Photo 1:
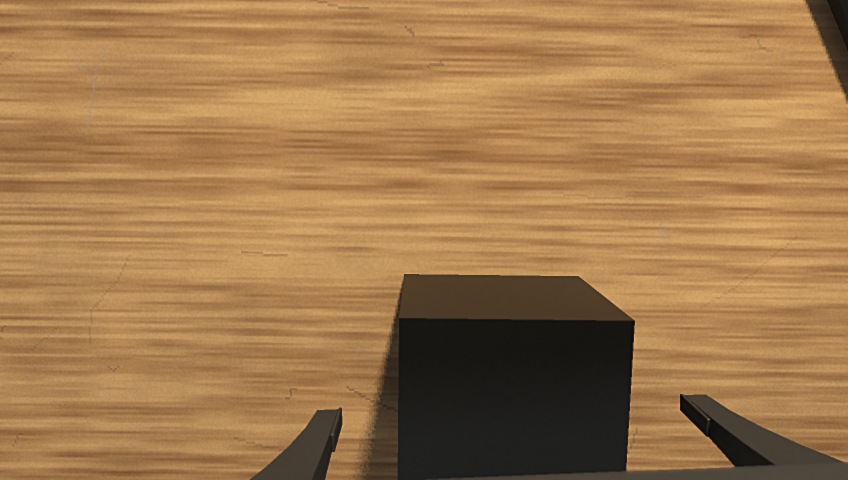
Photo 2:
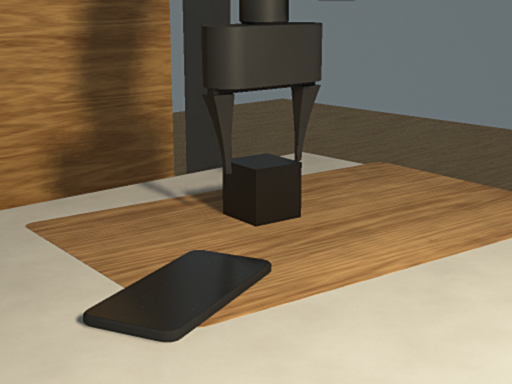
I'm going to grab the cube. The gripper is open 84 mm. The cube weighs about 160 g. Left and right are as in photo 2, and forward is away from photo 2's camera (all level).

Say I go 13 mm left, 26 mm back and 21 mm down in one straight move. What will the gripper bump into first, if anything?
The cube
